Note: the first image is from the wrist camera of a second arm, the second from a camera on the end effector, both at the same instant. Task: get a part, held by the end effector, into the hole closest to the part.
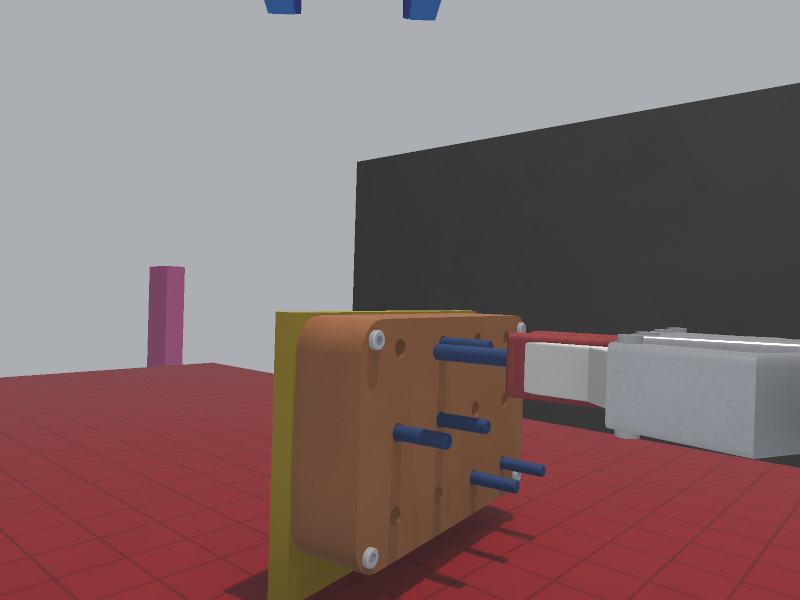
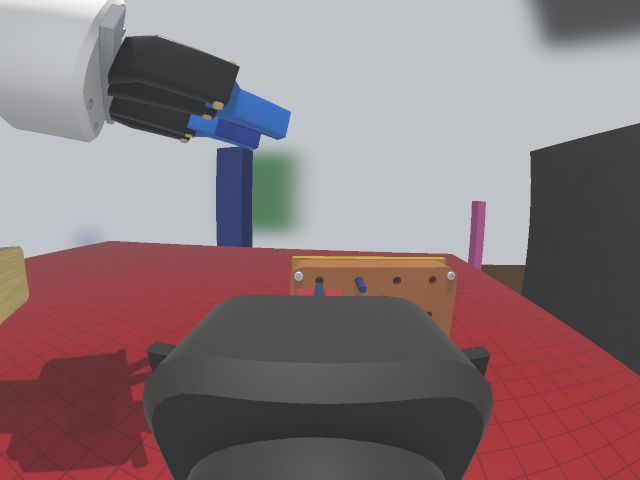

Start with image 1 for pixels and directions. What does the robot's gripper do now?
It's lined up and straight, so push it straight in.
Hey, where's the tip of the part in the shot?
(436, 351)
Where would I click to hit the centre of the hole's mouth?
(400, 348)
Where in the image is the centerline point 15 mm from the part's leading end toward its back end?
(487, 356)
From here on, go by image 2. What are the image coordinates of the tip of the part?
(319, 286)
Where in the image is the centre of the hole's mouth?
(319, 280)
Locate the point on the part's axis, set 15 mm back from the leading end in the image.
(319, 295)
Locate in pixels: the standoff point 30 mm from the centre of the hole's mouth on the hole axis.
(319, 297)
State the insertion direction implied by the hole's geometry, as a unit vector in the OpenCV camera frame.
[0.00, -0.13, 0.99]
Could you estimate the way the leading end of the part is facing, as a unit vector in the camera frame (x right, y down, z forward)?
[0.00, -0.13, 0.99]
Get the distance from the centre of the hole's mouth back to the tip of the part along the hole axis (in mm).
12 mm
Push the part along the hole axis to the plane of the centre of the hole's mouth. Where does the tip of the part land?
(319, 281)
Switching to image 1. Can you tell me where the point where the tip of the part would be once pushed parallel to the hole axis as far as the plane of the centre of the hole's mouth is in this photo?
(400, 348)
